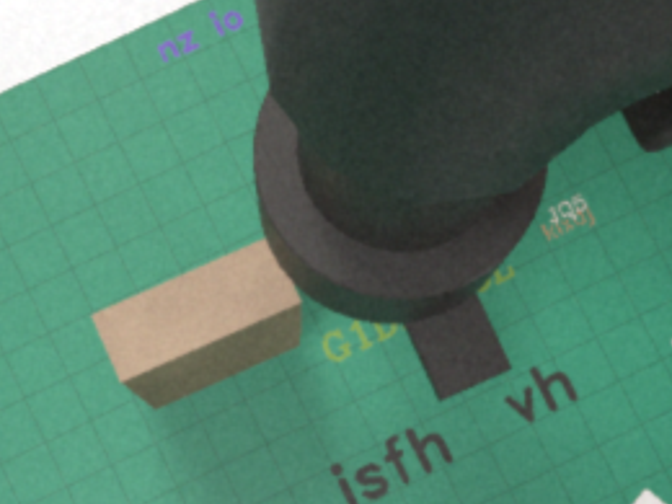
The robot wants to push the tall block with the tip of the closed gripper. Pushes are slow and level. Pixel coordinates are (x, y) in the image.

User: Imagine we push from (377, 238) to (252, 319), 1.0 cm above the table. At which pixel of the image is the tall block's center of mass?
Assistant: (207, 332)

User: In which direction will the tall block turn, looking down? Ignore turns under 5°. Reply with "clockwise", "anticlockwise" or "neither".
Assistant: neither
